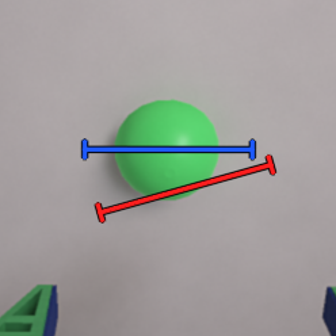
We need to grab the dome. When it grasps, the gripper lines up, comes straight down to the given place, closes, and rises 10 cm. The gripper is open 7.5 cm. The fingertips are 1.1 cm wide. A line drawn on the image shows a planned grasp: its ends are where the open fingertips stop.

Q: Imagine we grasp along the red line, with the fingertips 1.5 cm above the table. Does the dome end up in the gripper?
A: No.
